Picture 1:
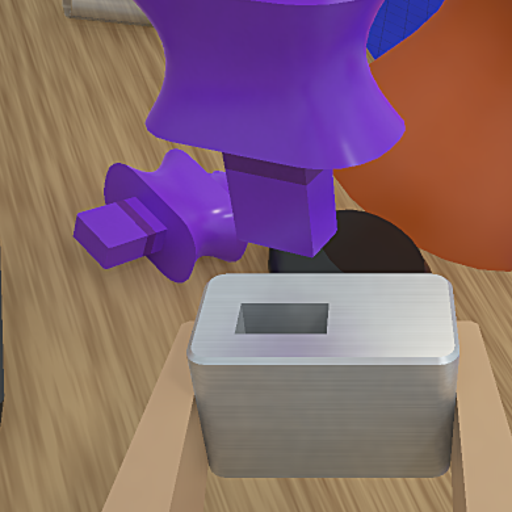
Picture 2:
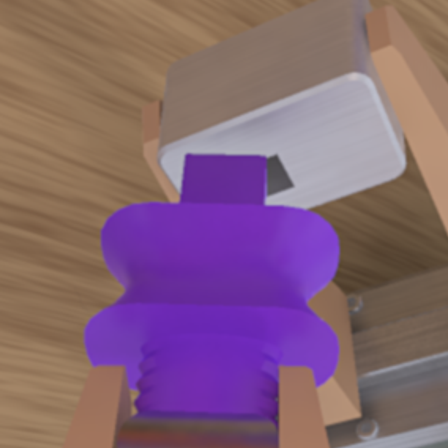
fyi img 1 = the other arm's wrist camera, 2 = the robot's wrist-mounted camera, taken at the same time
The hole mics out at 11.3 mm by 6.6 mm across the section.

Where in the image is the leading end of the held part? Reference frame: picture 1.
[287, 237]
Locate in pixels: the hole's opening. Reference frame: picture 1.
[282, 318]
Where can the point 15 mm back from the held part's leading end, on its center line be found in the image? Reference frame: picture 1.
[273, 124]
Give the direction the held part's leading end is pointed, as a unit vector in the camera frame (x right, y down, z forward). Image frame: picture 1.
[0.03, 0.73, 0.68]
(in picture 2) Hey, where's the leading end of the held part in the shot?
[226, 171]
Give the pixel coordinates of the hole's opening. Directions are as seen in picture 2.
[251, 183]
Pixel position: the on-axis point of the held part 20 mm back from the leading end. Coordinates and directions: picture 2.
[217, 281]
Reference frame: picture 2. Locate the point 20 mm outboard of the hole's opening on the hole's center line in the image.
[247, 282]
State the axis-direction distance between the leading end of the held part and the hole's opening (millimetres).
6.7
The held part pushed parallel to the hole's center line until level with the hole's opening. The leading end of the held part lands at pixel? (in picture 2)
[228, 139]
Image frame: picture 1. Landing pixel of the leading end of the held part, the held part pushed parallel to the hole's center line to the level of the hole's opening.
[291, 281]
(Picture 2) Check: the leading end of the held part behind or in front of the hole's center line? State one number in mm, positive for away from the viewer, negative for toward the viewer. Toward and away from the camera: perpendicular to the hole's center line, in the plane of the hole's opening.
-7.5
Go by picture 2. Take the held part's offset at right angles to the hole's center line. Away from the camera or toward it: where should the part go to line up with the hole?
Away from it
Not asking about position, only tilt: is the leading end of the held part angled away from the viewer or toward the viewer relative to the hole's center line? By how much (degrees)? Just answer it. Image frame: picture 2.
2° toward
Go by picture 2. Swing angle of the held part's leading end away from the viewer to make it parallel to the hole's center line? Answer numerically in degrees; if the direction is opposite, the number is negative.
2
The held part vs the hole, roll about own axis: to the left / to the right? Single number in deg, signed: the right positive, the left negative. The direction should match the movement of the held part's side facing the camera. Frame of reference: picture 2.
25
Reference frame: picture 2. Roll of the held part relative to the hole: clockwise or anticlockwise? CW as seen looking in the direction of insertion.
Clockwise
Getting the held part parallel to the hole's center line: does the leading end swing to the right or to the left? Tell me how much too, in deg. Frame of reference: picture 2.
1° left
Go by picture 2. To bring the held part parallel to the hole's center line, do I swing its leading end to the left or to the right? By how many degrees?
1° left
